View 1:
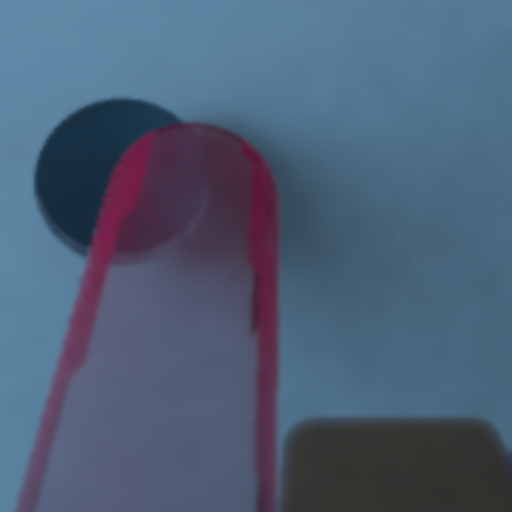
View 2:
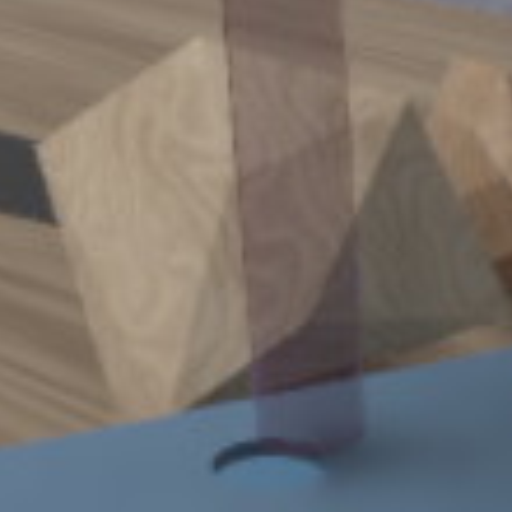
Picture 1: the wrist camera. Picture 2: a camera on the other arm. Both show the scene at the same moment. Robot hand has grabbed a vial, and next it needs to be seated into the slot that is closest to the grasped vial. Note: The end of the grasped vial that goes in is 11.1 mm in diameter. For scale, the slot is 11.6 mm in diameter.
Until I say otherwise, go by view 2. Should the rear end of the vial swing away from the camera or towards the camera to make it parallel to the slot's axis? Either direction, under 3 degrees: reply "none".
none
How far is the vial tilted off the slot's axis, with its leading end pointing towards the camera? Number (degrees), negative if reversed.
-2.2
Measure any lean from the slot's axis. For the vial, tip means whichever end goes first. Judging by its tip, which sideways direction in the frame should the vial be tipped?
Left
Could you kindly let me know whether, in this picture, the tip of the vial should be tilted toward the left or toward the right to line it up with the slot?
The tip should be tilted toward the left.
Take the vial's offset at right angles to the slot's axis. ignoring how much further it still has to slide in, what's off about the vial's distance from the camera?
it's too far
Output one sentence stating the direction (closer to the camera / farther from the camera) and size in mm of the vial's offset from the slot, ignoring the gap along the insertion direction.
The vial is 1.7 mm farther from the camera.
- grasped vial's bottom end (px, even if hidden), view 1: (193, 200)
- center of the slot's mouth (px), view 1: (122, 183)
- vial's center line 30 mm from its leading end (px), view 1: (163, 407)
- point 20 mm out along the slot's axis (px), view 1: (124, 303)
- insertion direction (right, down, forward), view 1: [0.00, -0.38, 0.92]
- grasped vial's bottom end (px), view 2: (312, 435)
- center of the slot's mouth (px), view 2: (269, 463)
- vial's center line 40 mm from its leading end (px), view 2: (286, 60)
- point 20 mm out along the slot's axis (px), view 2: (273, 279)
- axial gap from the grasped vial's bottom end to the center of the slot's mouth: 2.2 mm
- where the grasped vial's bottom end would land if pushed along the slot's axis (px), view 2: (312, 454)
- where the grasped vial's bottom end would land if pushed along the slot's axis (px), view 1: (191, 188)
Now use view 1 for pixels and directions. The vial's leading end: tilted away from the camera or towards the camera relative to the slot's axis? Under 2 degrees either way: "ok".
ok
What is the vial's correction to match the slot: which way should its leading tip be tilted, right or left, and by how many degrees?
Left, 5.2 degrees
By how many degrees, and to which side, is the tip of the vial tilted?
5.2° to the right
